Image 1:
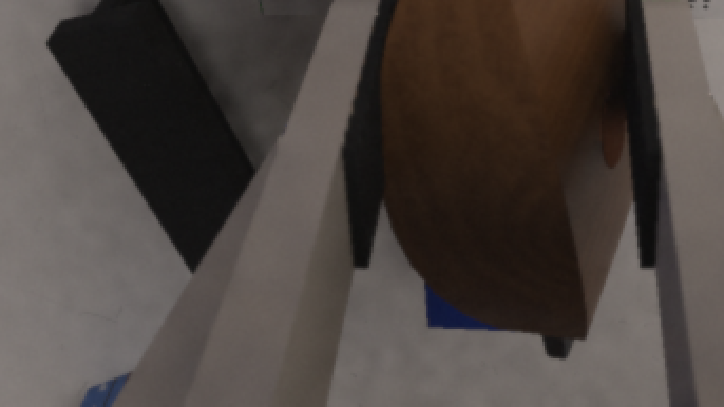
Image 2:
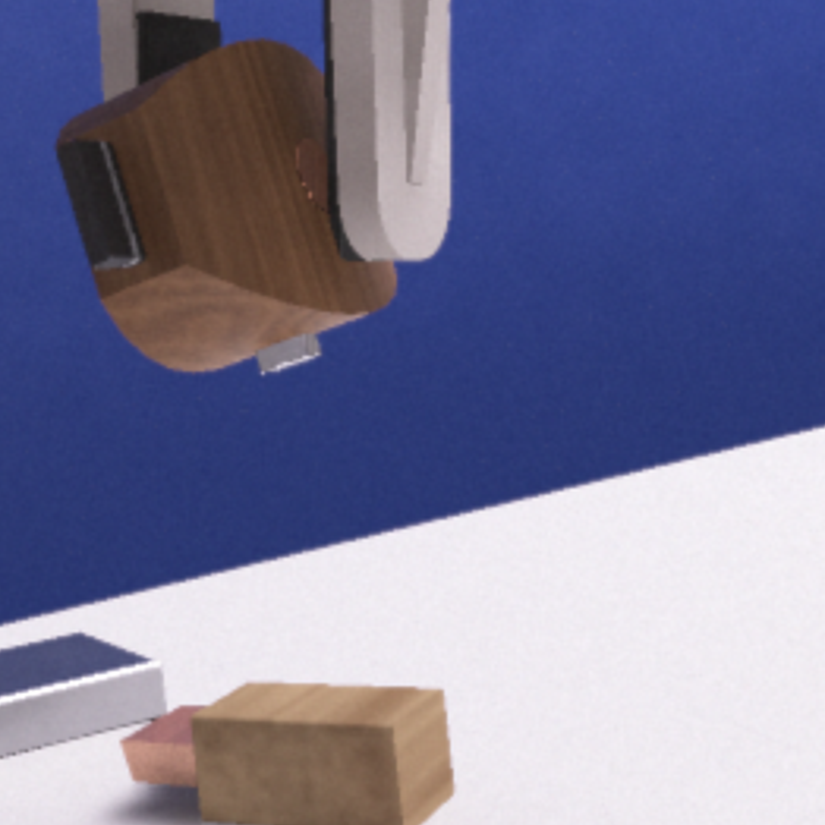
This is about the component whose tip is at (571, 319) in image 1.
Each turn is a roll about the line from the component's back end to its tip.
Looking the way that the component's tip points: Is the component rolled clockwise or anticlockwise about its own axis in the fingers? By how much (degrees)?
clockwise, 17.7°
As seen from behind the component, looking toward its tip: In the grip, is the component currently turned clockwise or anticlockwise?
clockwise
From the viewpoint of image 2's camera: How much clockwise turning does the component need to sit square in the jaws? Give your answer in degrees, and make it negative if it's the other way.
17.7
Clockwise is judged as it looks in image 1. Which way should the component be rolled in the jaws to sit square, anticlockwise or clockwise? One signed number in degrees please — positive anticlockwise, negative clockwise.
17.7
